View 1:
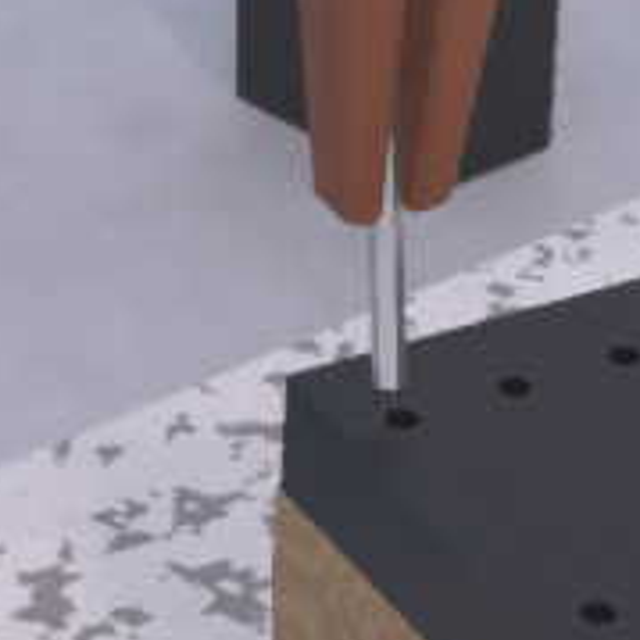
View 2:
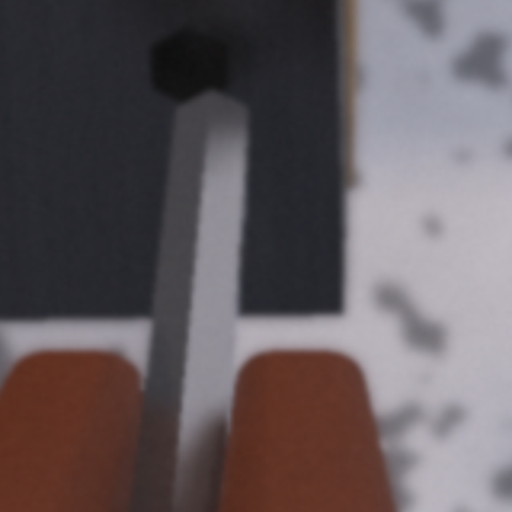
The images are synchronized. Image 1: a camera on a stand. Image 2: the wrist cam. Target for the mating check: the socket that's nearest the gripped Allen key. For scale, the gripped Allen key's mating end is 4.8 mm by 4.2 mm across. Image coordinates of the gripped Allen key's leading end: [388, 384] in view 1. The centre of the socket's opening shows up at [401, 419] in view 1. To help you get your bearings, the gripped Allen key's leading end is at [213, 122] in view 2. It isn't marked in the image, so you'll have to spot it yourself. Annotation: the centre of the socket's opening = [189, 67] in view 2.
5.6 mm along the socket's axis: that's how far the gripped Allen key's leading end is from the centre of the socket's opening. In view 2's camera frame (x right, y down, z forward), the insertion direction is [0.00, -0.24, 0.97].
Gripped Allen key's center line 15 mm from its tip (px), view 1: [386, 286]
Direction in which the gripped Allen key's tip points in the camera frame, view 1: [0.01, 0.83, 0.55]
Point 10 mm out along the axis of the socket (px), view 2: [176, 133]
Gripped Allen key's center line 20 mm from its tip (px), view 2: [194, 331]
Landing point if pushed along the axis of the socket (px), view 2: [219, 86]
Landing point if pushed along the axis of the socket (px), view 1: [386, 417]
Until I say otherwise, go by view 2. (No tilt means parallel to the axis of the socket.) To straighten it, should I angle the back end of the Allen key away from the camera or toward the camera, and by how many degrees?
Toward the camera, 8 degrees
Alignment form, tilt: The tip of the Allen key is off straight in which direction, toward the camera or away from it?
The tip is off straight by 8° toward the camera.
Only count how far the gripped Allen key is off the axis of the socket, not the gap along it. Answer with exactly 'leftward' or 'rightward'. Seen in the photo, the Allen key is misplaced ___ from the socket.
rightward
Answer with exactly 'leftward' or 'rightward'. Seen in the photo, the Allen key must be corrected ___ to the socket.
leftward
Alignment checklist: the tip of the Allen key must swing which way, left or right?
right
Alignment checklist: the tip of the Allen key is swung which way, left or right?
left
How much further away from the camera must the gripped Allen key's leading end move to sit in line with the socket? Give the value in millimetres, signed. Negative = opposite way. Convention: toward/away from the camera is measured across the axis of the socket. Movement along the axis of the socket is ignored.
-1
